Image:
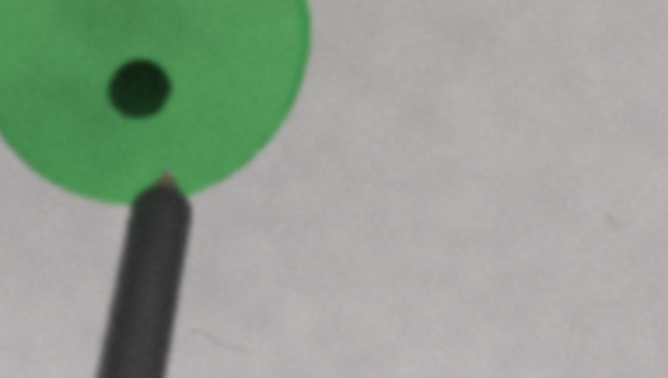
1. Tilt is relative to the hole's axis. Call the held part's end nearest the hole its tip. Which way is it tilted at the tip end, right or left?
right
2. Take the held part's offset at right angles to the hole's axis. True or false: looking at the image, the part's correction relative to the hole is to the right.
False
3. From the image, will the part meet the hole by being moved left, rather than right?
Yes
